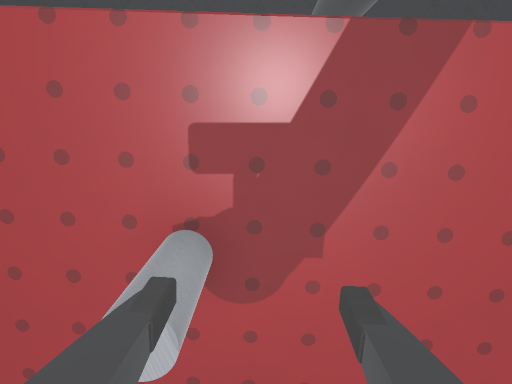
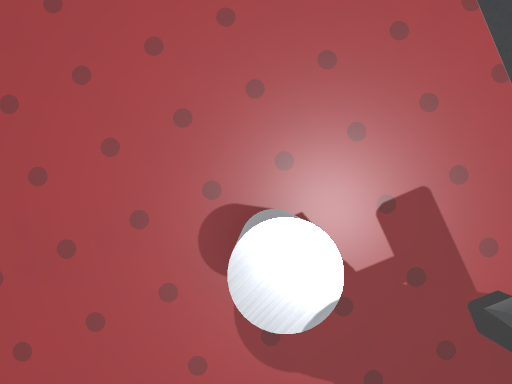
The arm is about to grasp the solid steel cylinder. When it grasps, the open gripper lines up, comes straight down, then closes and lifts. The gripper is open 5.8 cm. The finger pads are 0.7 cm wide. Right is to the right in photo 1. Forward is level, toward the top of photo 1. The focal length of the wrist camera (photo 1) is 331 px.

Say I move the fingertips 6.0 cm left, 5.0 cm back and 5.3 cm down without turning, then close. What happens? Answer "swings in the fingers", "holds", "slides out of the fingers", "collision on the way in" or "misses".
holds
